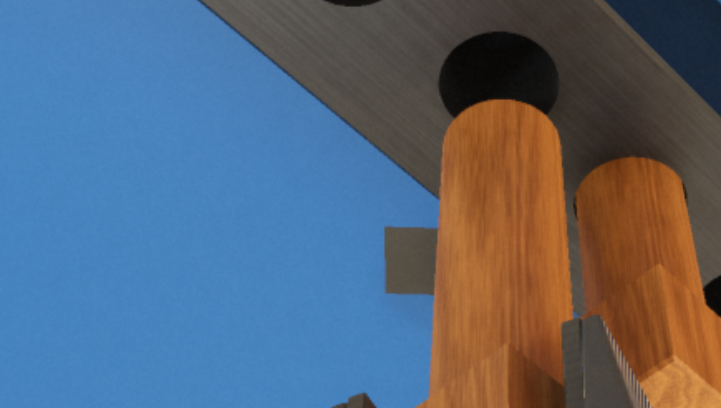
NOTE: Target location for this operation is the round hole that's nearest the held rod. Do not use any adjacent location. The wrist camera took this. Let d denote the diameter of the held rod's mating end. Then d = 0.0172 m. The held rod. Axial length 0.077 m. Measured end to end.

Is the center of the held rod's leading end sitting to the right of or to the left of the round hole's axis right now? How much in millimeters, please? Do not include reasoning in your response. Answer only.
right, 0.3 mm
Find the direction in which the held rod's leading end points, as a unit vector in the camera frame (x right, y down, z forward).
[0.00, -0.59, 0.81]
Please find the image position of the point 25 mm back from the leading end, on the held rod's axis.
[502, 247]
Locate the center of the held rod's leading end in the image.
[501, 142]
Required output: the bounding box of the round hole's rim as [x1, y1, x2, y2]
[439, 31, 559, 135]
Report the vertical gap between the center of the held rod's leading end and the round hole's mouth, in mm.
7.9 mm
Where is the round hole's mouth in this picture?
[498, 84]
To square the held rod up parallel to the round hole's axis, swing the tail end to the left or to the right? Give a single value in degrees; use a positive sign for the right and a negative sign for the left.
0
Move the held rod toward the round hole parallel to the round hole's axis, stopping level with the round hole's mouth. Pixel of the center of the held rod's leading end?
[501, 113]
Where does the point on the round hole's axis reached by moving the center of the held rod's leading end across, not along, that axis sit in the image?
[499, 113]
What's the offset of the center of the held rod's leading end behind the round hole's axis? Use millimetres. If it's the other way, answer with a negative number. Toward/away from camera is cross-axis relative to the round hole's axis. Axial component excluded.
5.0
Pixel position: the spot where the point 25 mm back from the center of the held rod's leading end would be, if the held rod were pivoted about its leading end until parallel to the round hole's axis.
[502, 247]
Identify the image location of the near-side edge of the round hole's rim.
[498, 31]
